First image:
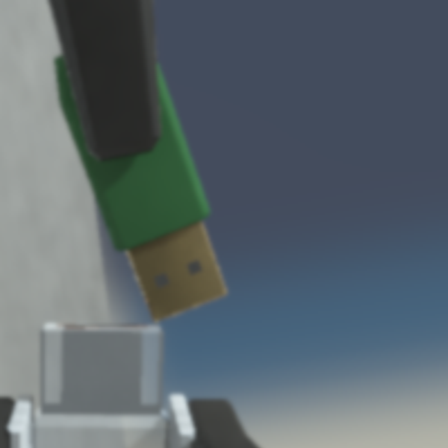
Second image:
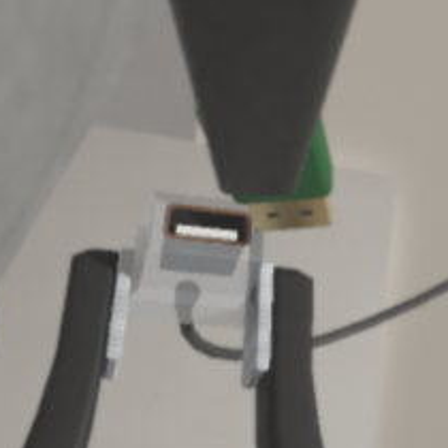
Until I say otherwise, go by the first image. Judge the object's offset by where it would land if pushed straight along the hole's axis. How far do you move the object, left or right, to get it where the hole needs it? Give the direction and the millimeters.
13.5 mm left

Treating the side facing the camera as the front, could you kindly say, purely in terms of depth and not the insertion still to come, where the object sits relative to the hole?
Behind it

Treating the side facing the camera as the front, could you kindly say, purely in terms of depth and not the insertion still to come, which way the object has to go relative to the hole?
Toward the front

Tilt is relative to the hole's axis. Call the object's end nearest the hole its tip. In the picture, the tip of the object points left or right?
right

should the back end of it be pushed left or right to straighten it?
right

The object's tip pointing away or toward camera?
away

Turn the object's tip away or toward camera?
toward
